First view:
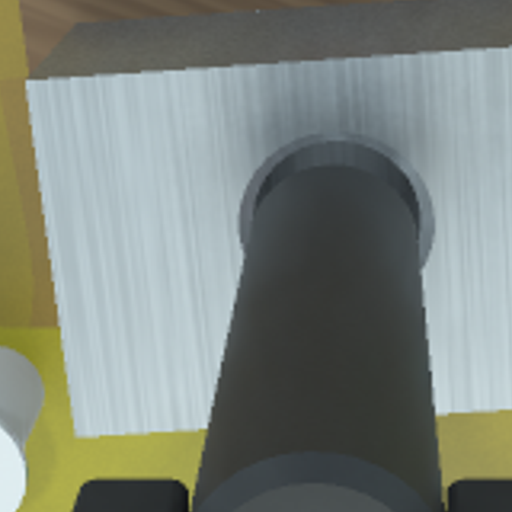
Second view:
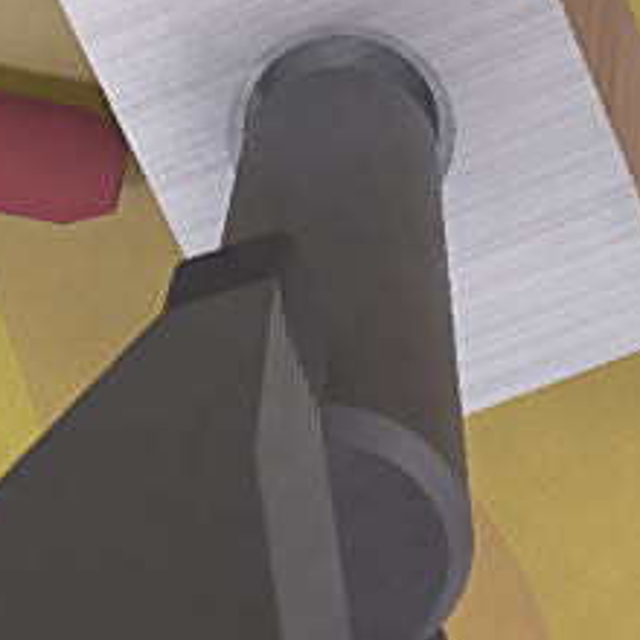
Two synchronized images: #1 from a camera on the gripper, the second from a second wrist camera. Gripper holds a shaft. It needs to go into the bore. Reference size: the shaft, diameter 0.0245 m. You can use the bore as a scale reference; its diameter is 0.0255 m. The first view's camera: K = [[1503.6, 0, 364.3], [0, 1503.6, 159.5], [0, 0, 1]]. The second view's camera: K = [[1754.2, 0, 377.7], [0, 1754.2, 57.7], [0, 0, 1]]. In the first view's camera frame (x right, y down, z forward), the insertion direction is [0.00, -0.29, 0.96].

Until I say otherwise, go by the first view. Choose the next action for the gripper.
It's lined up and straight, so slide it straight in.
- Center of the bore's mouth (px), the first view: (336, 226)
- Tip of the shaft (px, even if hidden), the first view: (333, 241)
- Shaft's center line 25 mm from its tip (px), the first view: (329, 307)
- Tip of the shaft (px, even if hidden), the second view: (339, 155)
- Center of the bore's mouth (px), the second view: (341, 134)
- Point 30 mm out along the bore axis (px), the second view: (336, 224)
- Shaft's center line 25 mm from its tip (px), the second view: (335, 233)
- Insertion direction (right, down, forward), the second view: [0.00, -0.29, 0.96]
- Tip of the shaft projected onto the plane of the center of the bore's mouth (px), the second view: (340, 136)
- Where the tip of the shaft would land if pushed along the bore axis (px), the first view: (334, 225)
